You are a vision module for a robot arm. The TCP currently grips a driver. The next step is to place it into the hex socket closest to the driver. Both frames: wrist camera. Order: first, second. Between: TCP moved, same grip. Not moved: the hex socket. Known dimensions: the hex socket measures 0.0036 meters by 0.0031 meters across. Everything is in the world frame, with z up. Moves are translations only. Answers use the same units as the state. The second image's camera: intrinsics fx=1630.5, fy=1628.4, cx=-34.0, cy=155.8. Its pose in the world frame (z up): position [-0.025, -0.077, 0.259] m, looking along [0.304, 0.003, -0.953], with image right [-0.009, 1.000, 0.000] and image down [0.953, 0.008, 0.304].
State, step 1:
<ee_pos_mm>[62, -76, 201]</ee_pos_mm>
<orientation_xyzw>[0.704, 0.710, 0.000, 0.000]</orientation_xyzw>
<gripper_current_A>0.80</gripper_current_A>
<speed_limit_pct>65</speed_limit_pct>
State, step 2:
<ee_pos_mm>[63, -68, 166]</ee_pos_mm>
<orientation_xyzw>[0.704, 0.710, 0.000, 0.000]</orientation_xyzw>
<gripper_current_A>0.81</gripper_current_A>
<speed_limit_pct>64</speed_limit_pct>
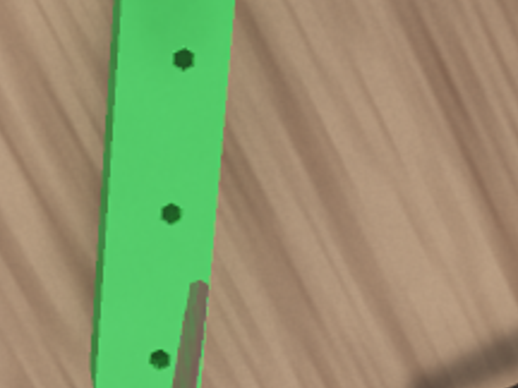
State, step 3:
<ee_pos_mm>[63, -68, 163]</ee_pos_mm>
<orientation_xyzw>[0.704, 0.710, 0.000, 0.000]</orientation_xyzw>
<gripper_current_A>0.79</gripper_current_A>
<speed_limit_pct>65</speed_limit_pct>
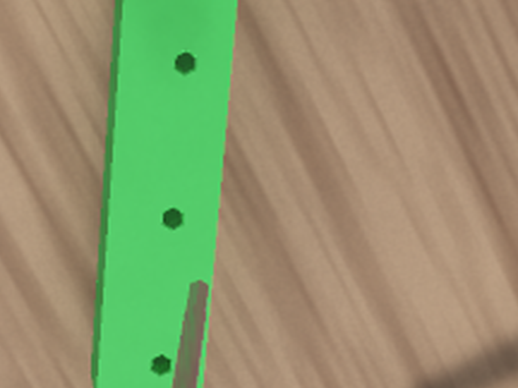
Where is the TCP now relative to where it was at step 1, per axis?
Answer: [1, 8, -38]
